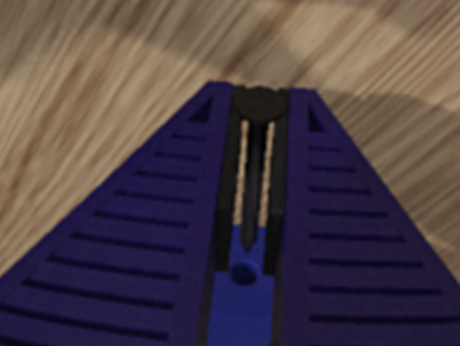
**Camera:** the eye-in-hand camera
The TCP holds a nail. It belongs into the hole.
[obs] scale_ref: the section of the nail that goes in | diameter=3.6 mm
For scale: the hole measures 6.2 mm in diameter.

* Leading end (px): [247, 252]
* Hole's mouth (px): [244, 272]
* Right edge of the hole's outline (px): [258, 273]
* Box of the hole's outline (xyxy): [230, 261, 258, 284]
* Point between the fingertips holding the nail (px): [258, 121]
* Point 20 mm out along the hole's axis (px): [248, 220]
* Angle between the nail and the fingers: 90 deg
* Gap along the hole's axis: 12.3 mm
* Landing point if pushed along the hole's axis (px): [244, 282]
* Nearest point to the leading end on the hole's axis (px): [246, 242]
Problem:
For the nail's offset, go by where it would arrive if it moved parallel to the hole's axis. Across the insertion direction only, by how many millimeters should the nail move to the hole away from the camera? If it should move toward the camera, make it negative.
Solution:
+2.6 mm
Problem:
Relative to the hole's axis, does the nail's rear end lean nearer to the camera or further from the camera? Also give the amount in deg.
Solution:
0 deg
